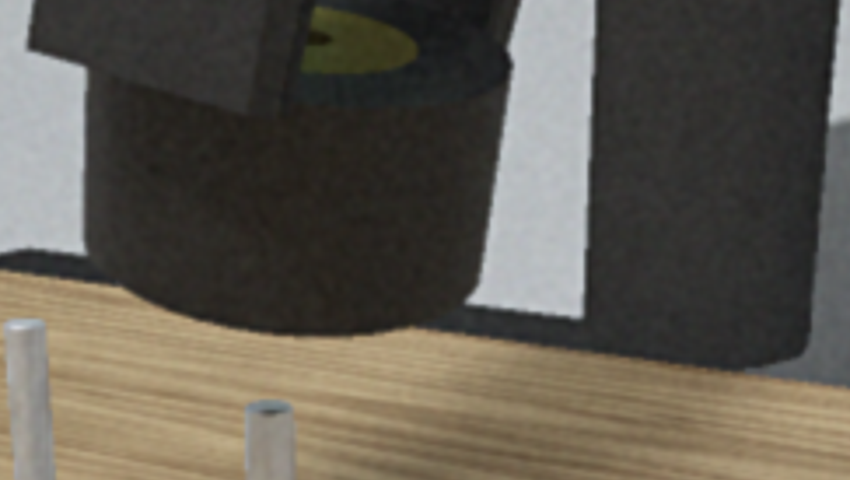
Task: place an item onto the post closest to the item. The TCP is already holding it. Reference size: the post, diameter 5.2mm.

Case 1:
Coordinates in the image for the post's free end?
(269, 404)
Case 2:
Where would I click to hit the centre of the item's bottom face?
(284, 254)
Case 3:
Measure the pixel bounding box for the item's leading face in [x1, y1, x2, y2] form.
[83, 180, 480, 342]
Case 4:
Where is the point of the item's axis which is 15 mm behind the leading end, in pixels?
(297, 105)
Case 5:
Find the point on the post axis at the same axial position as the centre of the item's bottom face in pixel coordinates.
(265, 249)
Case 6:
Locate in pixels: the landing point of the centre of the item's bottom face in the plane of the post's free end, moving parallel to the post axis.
(287, 410)
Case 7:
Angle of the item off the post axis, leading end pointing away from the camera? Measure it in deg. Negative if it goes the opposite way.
13
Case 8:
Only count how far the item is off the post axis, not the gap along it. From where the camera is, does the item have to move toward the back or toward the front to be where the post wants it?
back
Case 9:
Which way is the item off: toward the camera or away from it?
Toward the camera, 2.6 mm.
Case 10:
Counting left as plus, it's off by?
-1.8 mm
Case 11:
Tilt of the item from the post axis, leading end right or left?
left
